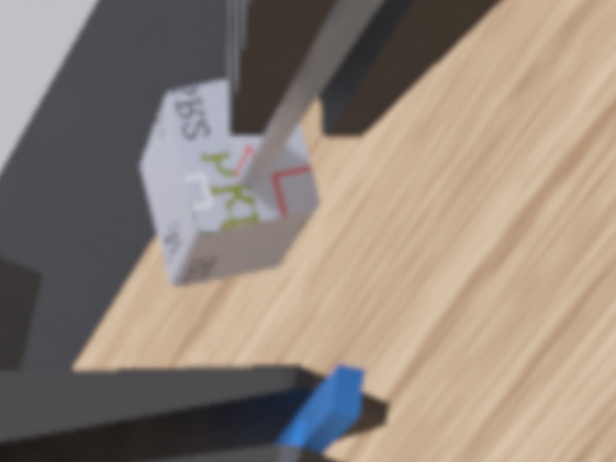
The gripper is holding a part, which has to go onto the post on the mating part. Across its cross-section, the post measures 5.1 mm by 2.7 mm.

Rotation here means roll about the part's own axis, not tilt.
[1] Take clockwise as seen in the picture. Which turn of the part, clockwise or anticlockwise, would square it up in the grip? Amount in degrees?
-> clockwise, 14°
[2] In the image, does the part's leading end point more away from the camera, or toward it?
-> away
